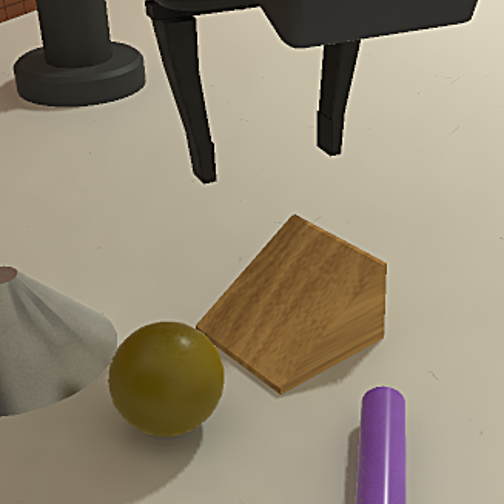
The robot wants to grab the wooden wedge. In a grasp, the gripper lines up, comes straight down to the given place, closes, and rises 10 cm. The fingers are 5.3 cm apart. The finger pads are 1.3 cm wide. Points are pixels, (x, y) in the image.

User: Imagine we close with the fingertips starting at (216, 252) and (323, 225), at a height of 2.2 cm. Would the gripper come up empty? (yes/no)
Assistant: yes
